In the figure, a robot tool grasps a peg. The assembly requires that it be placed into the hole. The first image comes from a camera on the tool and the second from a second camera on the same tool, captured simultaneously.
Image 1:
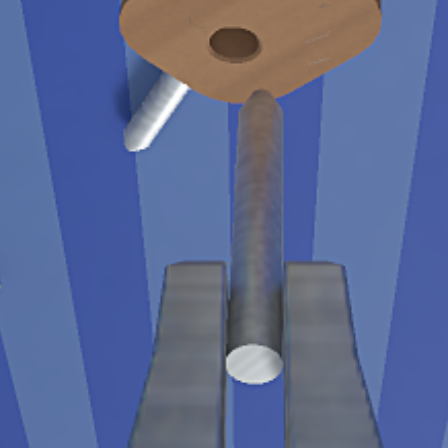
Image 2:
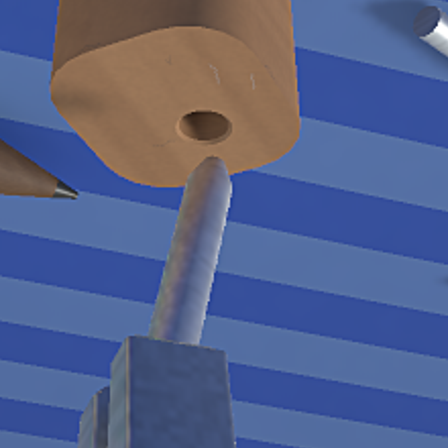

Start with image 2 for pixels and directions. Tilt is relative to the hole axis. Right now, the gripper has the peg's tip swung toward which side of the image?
Right
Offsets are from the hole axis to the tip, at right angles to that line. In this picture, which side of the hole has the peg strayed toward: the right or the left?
It has strayed toward the right.
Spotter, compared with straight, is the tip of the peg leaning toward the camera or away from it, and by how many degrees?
Away from the camera, 5°
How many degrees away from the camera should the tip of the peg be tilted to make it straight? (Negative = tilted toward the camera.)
-5°
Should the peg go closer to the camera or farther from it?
Farther
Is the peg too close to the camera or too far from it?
Too close
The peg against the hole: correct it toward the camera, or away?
away
